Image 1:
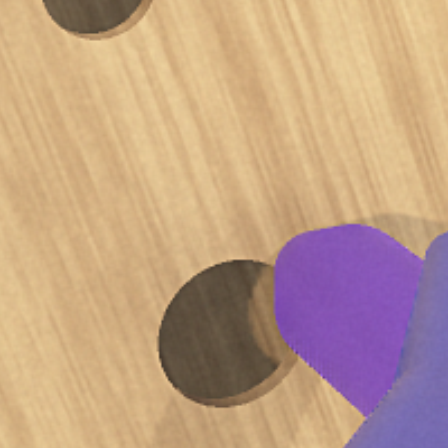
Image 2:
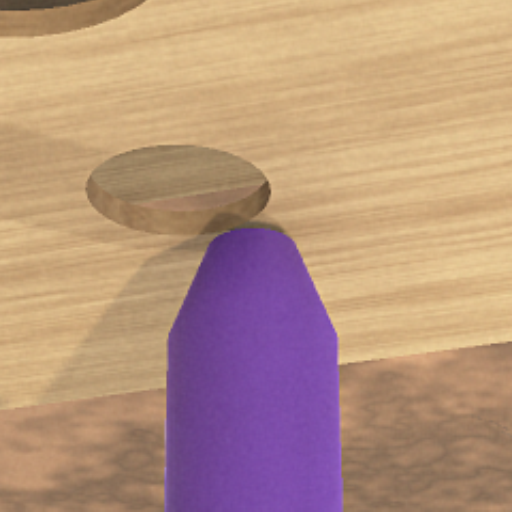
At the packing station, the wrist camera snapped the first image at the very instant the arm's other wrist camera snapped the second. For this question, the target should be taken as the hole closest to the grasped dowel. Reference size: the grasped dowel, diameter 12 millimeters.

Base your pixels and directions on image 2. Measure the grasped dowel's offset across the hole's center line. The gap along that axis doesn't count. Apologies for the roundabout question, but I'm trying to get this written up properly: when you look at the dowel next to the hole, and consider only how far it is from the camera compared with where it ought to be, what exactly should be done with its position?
Move it closer to the camera

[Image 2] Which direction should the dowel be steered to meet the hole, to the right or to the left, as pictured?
It should be steered to the left.

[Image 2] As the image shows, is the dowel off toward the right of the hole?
Yes
